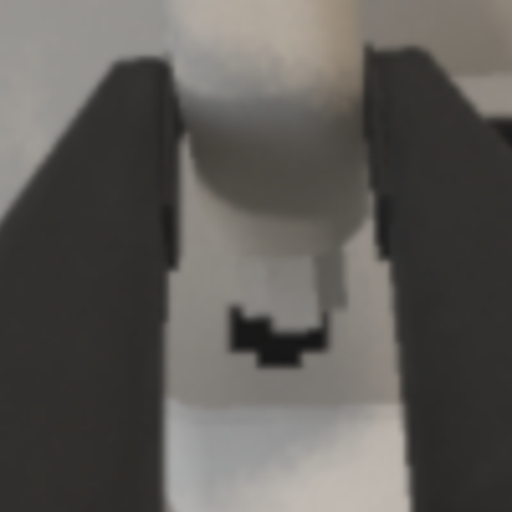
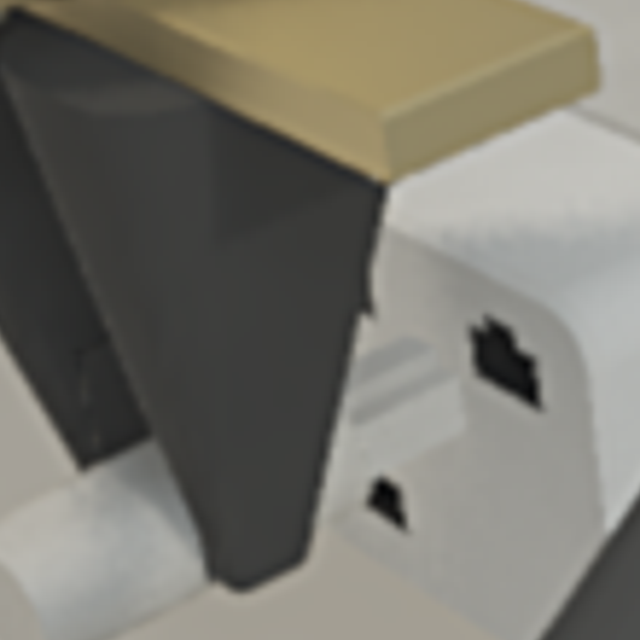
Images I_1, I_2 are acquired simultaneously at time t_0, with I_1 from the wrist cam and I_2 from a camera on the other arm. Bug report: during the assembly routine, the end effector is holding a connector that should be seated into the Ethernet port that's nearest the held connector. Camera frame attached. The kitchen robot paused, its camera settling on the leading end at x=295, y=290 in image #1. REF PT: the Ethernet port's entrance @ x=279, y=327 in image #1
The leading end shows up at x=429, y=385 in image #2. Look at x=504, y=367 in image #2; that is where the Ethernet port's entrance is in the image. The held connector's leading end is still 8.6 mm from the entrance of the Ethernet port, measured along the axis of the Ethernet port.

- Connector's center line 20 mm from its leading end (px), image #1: x=281, y=178
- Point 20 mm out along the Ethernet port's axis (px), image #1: x=272, y=221
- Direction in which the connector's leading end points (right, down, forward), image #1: [0.10, 0.66, 0.75]
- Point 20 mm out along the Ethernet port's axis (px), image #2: x=358, y=442
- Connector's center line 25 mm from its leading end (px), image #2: x=245, y=480
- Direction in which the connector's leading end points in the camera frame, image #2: [0.64, -0.39, 0.66]
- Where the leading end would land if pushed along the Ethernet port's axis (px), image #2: x=491, y=353
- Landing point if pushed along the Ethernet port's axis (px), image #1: x=297, y=333

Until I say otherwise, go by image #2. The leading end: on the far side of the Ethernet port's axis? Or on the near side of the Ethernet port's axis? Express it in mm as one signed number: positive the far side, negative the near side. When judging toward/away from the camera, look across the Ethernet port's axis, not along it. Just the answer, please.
1.3

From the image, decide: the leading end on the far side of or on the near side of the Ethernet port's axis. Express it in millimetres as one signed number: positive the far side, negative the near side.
1.3

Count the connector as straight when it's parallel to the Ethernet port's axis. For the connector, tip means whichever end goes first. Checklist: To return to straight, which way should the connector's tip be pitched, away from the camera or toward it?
The tip should be pitched 3° toward the camera.
